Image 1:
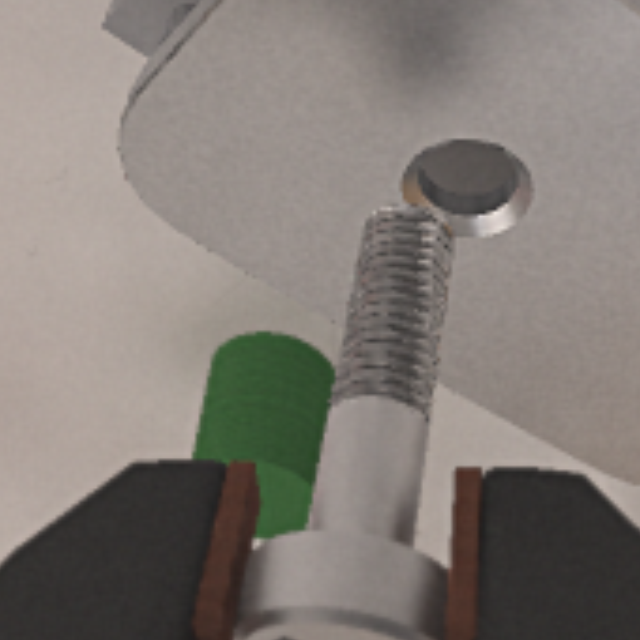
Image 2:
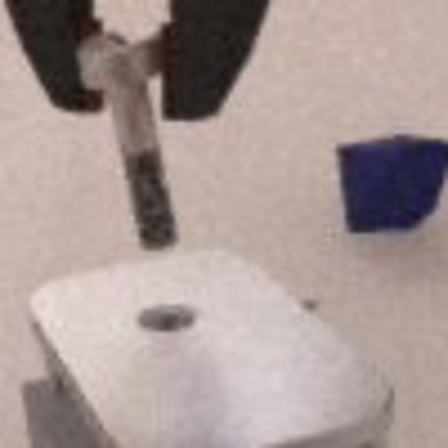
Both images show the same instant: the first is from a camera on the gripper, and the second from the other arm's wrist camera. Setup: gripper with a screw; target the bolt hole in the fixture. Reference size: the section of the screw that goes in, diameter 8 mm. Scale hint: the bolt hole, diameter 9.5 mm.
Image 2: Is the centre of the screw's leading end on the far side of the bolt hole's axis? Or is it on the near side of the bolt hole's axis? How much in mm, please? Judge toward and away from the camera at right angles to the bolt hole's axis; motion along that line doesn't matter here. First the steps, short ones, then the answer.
Image 2: tip at [159, 243], bolt hole at [168, 317]
Image 1: tip at [409, 232], bolt hole at [467, 189]
Let g be the gap along the axis, d the offset away from image 2's camera, and s the offset to the right in image 2
s ≈ -0.5 mm
In image 2 it looks 14.5 mm out along the axis: 0.9 g + 0.43 d = 14.5
In image 1 it looks 3.9 mm out along the axis: 0.66 g - 0.61 d - 0.43 s = 3.9
Solving: g = 12.5 mm, d = 7.5 mm
Final answer: Far side, 7.5 mm

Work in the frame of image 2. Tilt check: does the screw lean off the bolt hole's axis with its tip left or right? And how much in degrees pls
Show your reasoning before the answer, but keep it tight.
Tip at [159, 243]
30 mm back along its center line: [128, 94]
If it were straight, that would be at [145, 91]
The difference has a component of 16.6 px left
At about 5.48 px/mm, that's 16.6 / 5.48 = 3.0 mm
Its tail end leans asin(3.0 / 30) = 6° that way, so its tip points right
Final answer: Right, 6°
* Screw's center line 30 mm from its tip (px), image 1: [360, 539]
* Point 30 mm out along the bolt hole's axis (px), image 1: [456, 440]
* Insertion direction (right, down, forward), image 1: [0.00, -0.56, 0.83]
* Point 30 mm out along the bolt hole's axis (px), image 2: [154, 168]
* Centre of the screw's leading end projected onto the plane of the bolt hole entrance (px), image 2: [164, 301]
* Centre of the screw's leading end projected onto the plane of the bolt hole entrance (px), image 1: [418, 139]

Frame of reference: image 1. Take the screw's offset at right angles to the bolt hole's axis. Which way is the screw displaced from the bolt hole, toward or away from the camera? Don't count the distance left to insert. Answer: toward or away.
toward

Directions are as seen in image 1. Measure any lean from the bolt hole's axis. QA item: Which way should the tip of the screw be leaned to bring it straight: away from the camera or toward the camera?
The tip should be leaned 5° away from the camera.

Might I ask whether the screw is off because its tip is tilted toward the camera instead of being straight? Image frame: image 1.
Yes
